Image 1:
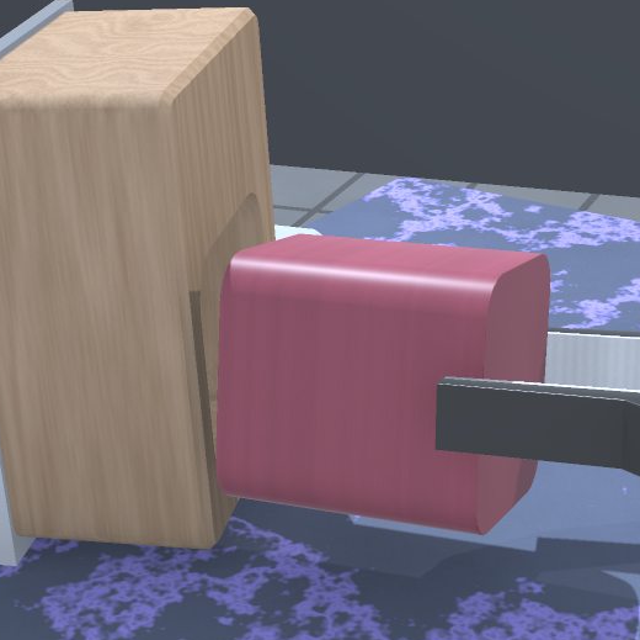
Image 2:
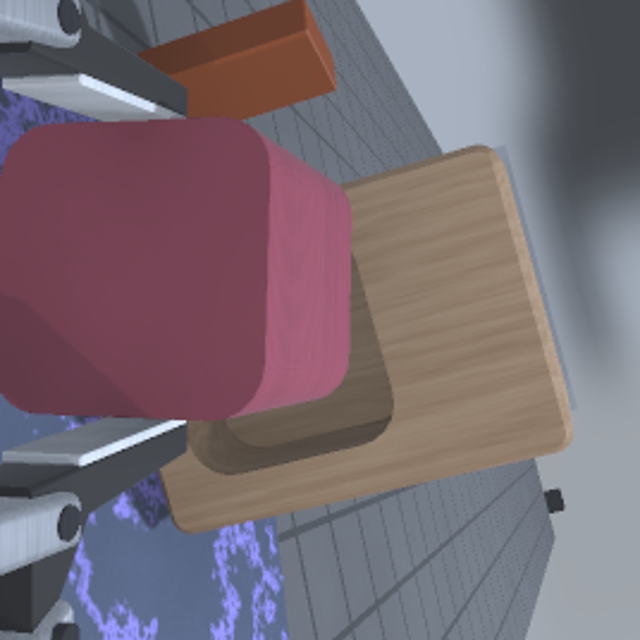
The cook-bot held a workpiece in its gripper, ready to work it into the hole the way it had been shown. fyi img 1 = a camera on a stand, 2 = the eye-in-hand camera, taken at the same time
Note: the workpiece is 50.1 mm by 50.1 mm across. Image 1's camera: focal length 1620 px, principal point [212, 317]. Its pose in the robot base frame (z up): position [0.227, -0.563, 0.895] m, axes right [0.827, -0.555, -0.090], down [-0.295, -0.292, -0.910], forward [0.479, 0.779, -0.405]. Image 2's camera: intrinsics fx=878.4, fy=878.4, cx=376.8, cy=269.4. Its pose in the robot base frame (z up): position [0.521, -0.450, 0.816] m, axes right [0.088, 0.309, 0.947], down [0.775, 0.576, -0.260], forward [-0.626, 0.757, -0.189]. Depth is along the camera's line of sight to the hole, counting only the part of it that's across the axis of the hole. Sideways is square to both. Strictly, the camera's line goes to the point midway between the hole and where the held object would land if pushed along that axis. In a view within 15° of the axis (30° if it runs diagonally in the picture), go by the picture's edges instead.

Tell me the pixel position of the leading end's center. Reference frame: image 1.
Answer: [267, 360]

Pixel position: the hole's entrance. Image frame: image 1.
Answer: [239, 332]

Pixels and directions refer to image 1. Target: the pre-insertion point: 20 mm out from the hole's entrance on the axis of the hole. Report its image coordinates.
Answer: [328, 335]

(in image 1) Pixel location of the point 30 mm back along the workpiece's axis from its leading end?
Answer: [403, 376]

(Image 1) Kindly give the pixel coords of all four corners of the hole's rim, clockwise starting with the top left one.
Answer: [258, 179], [275, 385], [219, 496], [196, 268]

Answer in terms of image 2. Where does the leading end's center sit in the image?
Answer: [243, 286]

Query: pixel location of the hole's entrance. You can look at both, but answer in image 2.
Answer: [270, 354]

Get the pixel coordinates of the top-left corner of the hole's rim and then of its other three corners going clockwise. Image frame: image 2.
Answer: [141, 276], [344, 217], [404, 435], [199, 483]

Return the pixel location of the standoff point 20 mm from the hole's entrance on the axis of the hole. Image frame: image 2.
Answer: [242, 369]

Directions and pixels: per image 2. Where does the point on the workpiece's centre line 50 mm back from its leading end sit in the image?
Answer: [135, 268]

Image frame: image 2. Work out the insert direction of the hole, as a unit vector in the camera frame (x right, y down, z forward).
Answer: [0.18, -0.07, 0.98]

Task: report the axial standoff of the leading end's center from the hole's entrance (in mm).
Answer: 10.6 mm

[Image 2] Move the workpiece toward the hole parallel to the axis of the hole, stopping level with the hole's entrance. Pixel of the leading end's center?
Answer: [258, 282]

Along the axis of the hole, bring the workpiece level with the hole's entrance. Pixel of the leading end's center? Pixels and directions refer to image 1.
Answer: [218, 358]

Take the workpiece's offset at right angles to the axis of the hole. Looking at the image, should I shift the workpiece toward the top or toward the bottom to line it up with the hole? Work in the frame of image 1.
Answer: Shift it toward the top of the image.

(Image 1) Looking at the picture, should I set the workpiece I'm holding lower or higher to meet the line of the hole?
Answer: higher

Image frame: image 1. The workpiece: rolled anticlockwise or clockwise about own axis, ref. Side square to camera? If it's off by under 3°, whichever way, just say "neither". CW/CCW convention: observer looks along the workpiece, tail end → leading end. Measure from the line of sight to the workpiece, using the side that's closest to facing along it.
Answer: anticlockwise

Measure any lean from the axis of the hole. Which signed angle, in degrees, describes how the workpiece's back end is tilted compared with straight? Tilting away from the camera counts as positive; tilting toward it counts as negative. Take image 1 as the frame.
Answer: -8°

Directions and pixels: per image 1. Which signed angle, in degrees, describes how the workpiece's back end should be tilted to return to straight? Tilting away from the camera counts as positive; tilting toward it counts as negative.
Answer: +8°

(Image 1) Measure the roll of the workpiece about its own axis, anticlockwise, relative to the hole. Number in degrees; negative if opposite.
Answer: -15

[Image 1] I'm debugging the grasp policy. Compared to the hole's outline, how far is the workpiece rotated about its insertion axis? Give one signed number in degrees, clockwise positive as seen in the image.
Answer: 15°

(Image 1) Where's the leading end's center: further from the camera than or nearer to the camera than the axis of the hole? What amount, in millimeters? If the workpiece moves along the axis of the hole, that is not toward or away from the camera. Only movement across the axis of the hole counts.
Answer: nearer, 16.4 mm

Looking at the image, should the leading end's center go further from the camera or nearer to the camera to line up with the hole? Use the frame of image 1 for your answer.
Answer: further

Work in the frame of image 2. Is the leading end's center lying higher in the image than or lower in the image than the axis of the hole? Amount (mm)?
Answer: higher, 16.9 mm
